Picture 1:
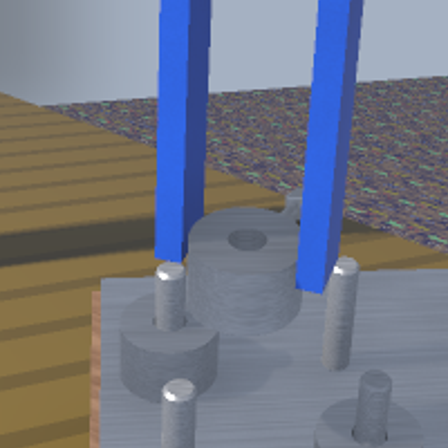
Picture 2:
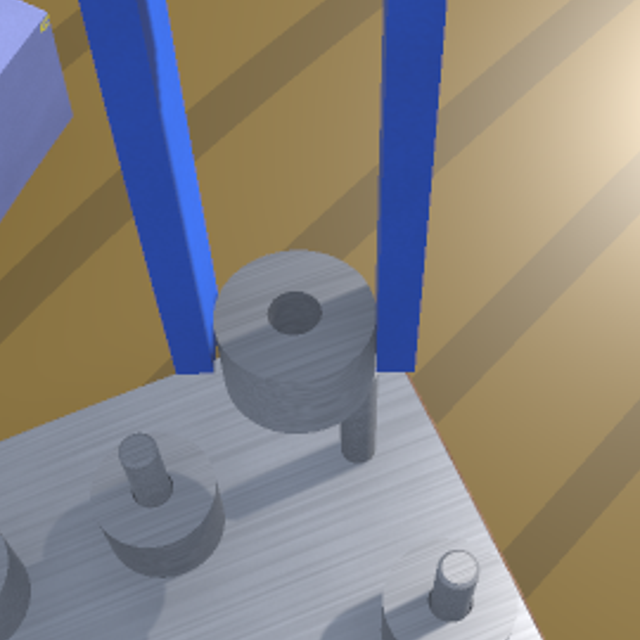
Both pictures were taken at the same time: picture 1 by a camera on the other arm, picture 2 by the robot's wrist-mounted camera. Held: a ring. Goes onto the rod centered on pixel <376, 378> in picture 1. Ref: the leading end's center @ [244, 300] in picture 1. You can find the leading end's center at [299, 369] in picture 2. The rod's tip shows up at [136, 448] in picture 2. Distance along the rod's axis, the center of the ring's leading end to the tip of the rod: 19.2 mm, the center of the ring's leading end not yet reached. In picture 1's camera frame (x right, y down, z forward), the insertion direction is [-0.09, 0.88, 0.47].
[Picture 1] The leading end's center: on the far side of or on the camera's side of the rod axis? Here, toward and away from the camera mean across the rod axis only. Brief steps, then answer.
Picture 1: leading end at [244, 300], rod at [376, 378]
Picture 2: leading end at [299, 369], rod at [136, 448]
Let g be the gap along the axis, d the offset away from picture 1's camera, and s the offset to the right in picture 1
s ≈ -33.4 mm
In picture 1 it looks 14.0 mm out along the axis: 0.76 g + 0.64 d + 0.04 s = 14.0
In picture 2 it looks 2.8 mm out along the axis: 0.51 g - 0.84 d + 0.18 s = 2.8
Solving: g = 19.2 mm, d = 1.2 mm
Final answer: far side
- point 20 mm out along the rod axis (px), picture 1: [384, 313]
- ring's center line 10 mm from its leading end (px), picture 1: [246, 266]
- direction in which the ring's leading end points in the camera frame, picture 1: [-0.09, 0.88, 0.47]
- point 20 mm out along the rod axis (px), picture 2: [116, 396]
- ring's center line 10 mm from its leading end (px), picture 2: [296, 338]
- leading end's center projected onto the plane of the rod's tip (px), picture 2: [303, 422]
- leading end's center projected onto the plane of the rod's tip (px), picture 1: [240, 363]
